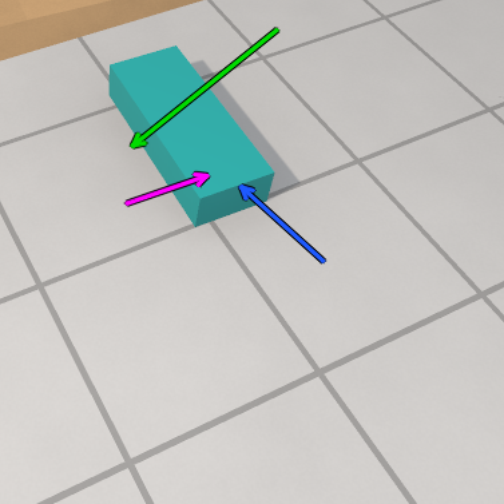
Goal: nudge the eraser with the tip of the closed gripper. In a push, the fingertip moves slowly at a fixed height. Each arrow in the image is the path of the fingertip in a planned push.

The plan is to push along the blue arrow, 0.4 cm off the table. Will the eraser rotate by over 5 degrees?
No
